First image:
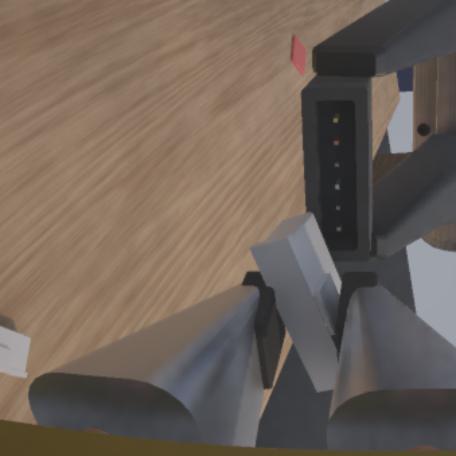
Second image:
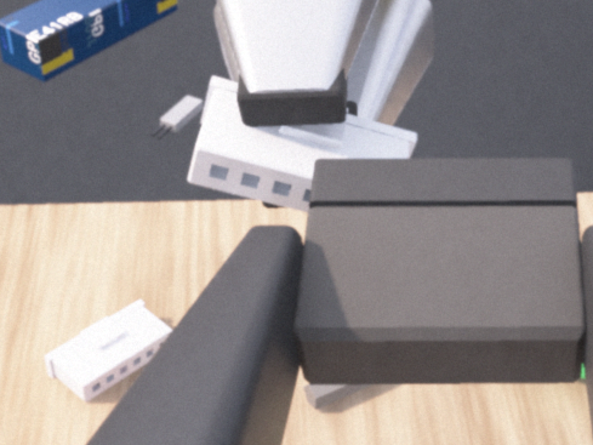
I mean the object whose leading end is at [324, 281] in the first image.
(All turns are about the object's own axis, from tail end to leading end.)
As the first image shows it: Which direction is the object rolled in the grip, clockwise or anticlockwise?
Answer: anticlockwise

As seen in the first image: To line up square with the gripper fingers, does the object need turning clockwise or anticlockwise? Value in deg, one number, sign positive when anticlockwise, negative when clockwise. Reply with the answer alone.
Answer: -20

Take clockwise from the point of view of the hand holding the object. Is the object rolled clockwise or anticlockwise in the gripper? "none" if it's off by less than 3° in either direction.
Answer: anticlockwise

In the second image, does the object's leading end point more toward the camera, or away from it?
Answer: toward
